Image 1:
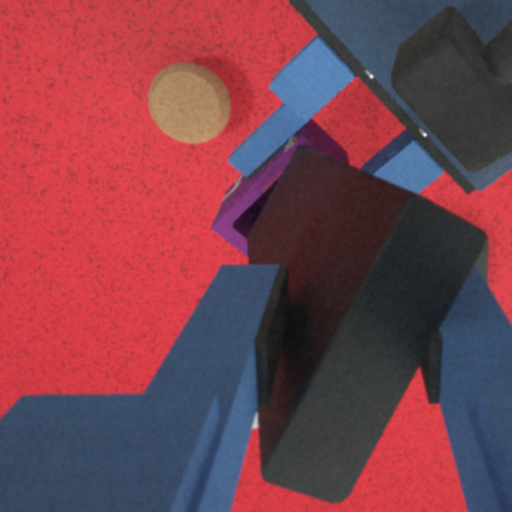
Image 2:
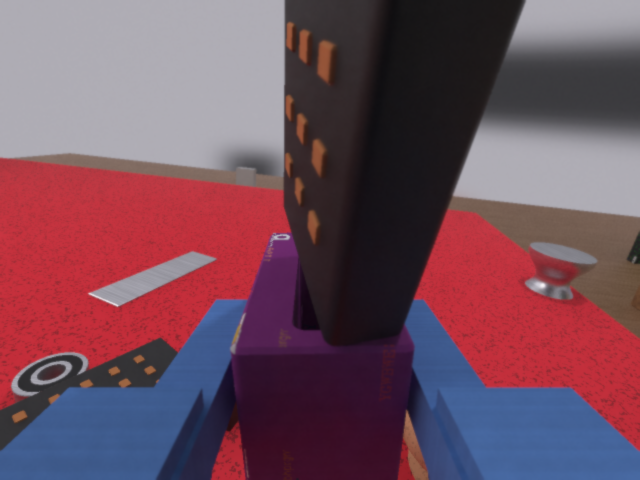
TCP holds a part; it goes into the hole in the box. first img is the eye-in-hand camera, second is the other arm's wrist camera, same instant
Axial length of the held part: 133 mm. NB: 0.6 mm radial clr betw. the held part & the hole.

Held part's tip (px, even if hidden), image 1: (287, 199)
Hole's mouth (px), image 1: (279, 201)
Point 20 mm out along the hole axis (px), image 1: (275, 223)
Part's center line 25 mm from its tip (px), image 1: (294, 211)
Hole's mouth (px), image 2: (328, 271)
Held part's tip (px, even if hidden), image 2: (330, 255)
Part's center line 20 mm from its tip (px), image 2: (340, 176)
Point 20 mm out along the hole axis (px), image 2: (329, 194)
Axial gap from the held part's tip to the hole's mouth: 7.2 mm
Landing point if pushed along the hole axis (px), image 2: (330, 283)
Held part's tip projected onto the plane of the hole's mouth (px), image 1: (288, 192)
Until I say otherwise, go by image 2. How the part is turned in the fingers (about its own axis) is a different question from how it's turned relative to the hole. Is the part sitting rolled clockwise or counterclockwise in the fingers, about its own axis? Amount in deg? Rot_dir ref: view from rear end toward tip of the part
Clockwise, 29.9°
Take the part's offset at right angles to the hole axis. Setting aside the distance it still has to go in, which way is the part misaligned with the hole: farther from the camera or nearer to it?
Nearer
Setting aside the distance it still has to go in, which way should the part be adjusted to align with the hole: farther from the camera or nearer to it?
Farther
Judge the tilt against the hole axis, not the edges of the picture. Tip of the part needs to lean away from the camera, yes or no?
No
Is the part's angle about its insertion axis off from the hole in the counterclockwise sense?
Yes.
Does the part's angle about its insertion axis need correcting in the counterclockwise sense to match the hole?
No.
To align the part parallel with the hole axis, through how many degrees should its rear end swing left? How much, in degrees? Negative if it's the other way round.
4.7
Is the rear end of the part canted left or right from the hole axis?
Right
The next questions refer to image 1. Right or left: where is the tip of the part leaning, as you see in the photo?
left
